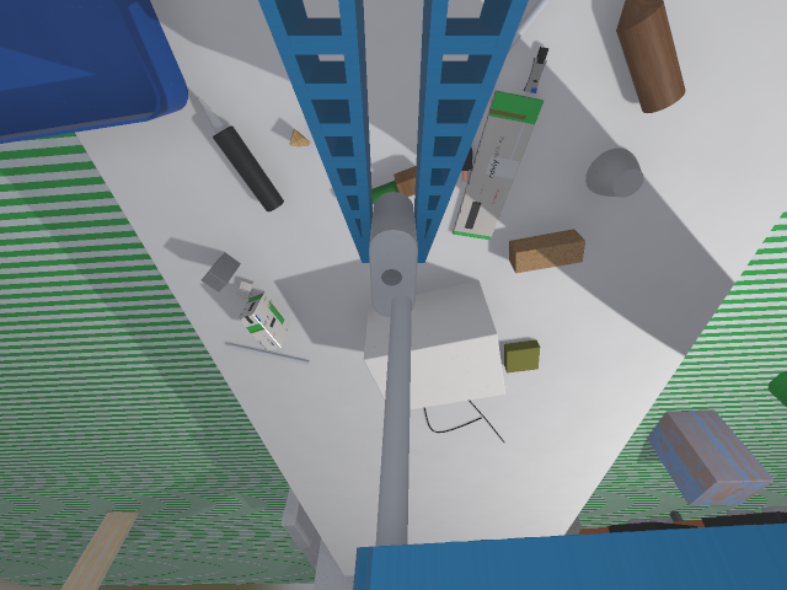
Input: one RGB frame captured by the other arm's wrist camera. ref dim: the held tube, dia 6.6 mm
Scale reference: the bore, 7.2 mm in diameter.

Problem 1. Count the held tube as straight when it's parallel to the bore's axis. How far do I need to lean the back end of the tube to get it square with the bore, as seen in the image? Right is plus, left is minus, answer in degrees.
2.9°
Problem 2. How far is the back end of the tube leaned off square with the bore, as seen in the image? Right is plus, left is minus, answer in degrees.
-2.9°
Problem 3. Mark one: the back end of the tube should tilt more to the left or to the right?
right
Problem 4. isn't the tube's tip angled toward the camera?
yes
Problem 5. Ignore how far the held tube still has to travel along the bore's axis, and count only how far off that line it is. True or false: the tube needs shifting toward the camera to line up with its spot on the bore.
True
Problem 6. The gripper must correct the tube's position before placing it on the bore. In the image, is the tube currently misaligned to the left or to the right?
To the right
